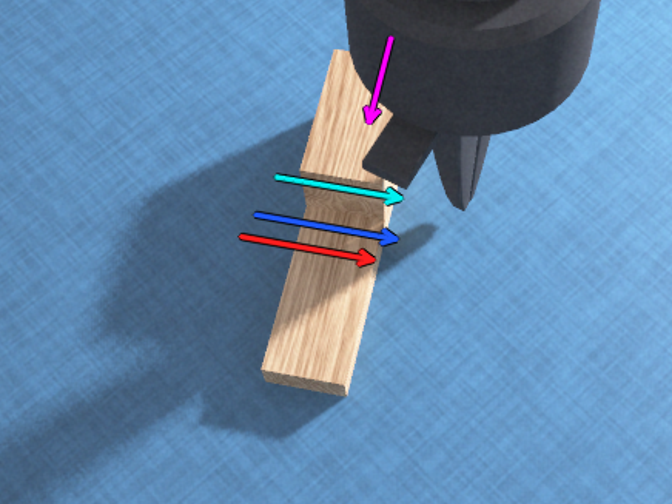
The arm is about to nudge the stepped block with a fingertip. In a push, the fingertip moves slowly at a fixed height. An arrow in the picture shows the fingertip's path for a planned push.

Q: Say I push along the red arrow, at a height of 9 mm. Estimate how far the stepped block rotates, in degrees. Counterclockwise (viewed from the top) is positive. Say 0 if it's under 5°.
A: 32
